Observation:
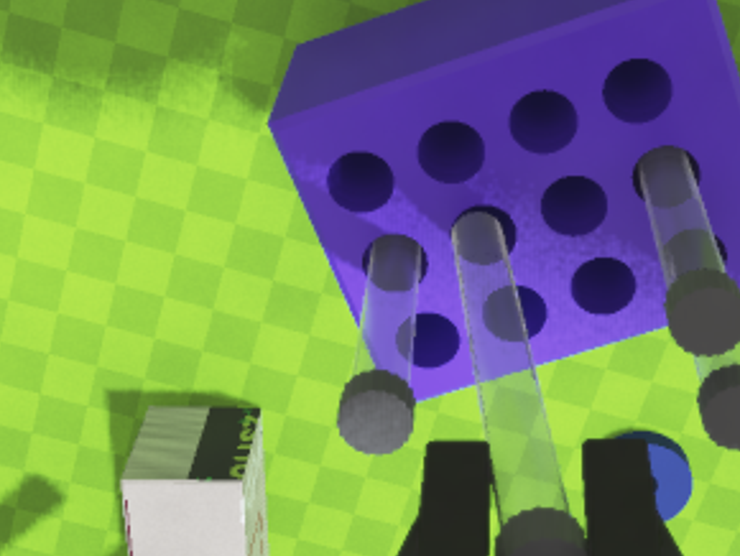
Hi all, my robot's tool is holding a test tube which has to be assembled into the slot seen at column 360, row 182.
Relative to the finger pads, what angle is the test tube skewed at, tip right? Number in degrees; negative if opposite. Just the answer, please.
-7

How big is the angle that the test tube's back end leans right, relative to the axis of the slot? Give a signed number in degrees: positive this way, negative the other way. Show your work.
Tip at (476, 233)
50 mm back along its center line: (508, 387)
If it were straight, that would be at (475, 388)
The difference has a component of 32.7 px right
At about 7.09 px/mm, that's 32.7 / 7.09 = 4.6 mm
Its back end leans asin(4.6 / 50) = 5° that way, so its tip points left
Answer: 5

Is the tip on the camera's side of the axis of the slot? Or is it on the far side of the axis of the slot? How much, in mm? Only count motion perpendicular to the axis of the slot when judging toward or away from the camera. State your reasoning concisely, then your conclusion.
Tip at (476, 233), slot at (360, 182)
Gap along the axis ≈ 1.7 mm
Pushed straight in, it lands at (476, 228)
Its miss has a component of 34.8 px away from the camera
Scale that way ≈ 5.24 px/mm
Offset = 34.8 / 5.24 = 6.6 mm
Answer: Far side, 6.6 mm
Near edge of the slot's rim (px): (363, 151)
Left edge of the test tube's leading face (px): (453, 231)
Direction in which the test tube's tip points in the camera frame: [-0.08, -0.39, 0.92]
